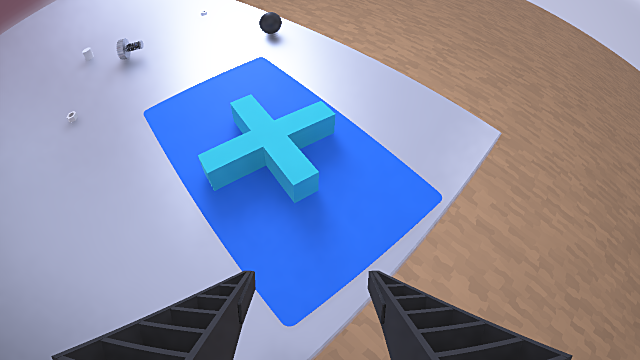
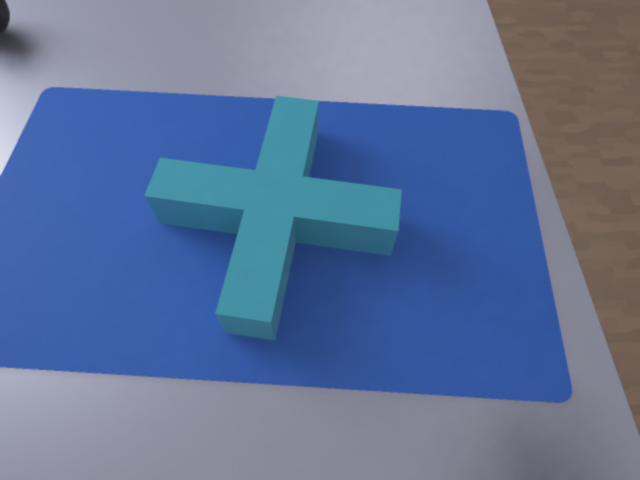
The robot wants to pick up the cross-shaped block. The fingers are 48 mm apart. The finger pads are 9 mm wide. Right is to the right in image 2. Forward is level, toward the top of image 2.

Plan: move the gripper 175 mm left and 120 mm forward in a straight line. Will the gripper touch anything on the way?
No.
